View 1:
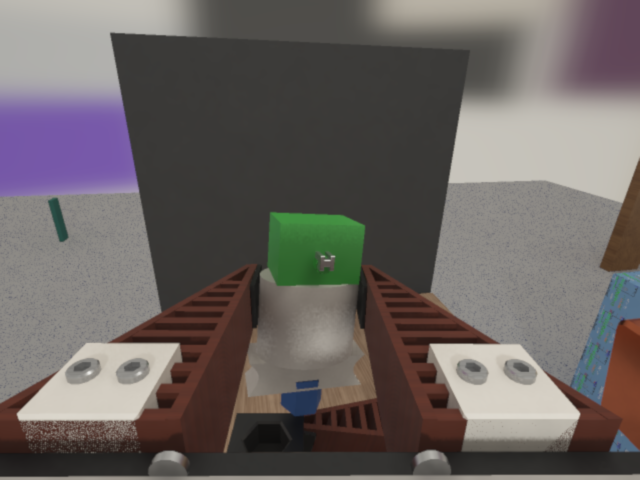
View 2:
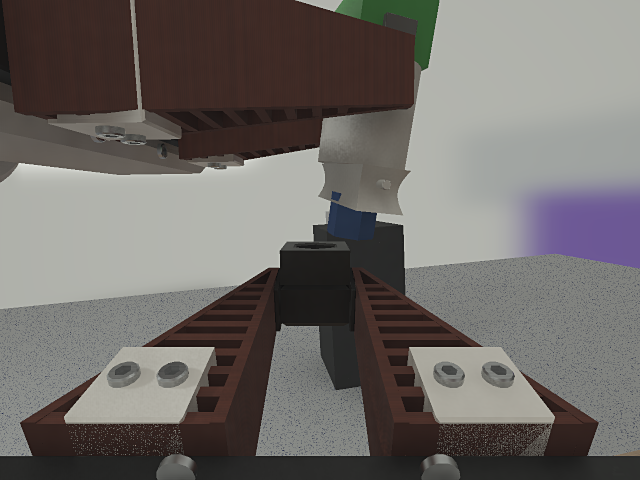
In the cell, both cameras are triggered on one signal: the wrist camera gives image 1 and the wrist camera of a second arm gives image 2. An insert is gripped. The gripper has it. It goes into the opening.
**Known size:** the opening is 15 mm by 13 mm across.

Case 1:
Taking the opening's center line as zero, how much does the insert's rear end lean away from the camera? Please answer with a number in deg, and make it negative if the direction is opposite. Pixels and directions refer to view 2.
-4
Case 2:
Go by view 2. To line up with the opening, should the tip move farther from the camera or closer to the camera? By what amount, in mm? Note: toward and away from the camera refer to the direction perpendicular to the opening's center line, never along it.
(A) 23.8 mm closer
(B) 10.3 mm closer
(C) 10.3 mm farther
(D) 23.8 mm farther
C
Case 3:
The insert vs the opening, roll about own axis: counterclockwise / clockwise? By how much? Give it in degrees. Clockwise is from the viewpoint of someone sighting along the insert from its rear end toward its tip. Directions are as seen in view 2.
Counterclockwise, 15°
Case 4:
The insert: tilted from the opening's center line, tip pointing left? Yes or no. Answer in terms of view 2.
Yes
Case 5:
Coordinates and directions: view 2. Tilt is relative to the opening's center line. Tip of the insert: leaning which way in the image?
Left
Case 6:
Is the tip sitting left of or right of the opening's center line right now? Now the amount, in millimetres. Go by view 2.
Right, 10.8 mm
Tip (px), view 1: [300, 403]
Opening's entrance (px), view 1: [266, 439]
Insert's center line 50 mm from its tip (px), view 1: [311, 263]
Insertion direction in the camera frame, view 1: [-0.01, 0.94, 0.33]
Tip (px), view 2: [349, 235]
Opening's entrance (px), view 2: [315, 245]
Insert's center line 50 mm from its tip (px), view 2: [375, 58]
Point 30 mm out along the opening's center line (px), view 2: [315, 153]
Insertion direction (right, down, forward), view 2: [0.00, 0.99, 0.12]
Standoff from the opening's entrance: 4.4 mm
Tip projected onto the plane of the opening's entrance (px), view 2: [349, 250]
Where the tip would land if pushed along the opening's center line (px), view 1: [301, 413]
